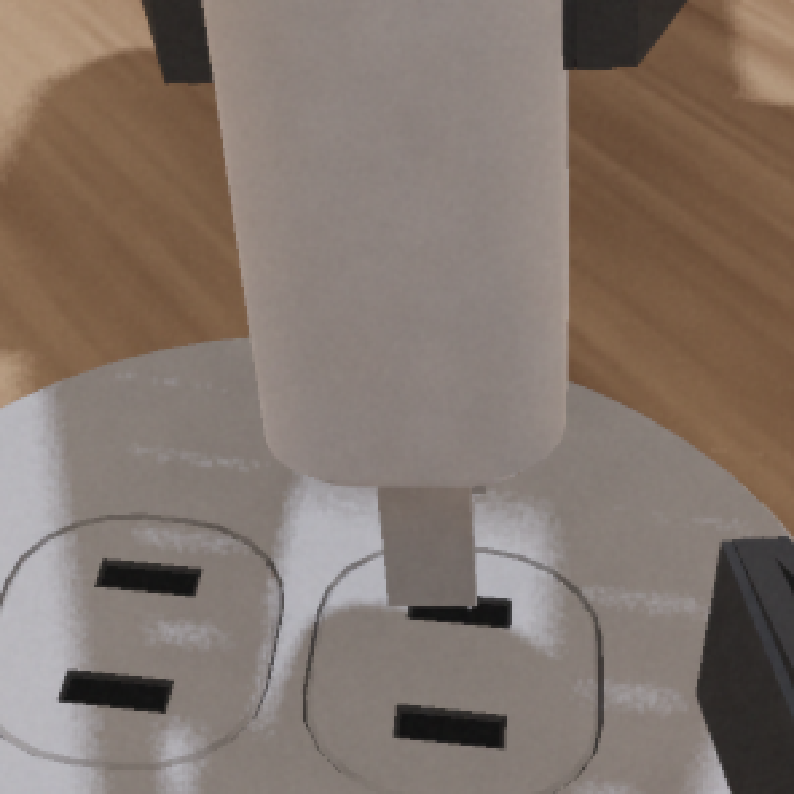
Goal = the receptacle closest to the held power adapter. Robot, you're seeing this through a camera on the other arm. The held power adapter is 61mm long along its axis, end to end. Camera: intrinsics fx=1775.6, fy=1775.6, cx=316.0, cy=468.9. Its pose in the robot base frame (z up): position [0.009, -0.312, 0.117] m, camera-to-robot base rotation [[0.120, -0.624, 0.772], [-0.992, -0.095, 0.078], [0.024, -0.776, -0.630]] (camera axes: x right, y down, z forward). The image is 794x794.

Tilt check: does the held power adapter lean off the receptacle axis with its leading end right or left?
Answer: right
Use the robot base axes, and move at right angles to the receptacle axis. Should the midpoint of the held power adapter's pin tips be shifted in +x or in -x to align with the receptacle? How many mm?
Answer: -x, 2 mm
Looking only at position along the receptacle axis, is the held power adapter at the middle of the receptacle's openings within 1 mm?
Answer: no
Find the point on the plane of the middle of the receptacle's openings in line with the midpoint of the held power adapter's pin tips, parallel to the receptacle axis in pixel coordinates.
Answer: x=430, y=642
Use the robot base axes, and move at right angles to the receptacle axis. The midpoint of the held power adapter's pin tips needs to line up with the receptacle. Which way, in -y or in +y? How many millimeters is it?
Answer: -y, 2 mm
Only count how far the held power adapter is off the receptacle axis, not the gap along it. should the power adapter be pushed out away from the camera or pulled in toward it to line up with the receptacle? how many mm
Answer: pulled in toward the camera, 2 mm
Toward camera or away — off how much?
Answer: 2 mm away from the camera.
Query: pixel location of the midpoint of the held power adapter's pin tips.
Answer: x=439, y=545
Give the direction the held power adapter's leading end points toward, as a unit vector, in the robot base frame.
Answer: [-0.01, -0.12, -0.99]
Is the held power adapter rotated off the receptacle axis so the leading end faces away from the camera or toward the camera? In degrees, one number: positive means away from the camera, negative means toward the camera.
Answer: 0
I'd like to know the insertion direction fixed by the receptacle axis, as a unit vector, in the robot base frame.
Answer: [0.00, 0.00, -1.00]
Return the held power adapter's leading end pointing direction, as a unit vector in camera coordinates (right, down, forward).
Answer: [0.10, 0.79, 0.61]
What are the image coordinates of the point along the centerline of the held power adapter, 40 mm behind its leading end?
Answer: x=403, y=42
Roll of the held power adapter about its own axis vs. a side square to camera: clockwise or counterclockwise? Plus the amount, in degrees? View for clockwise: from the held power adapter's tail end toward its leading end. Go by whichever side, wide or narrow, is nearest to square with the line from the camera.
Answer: clockwise, 7°
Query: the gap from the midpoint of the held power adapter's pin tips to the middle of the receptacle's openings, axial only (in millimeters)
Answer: 10 mm
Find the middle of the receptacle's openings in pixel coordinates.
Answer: x=455, y=665
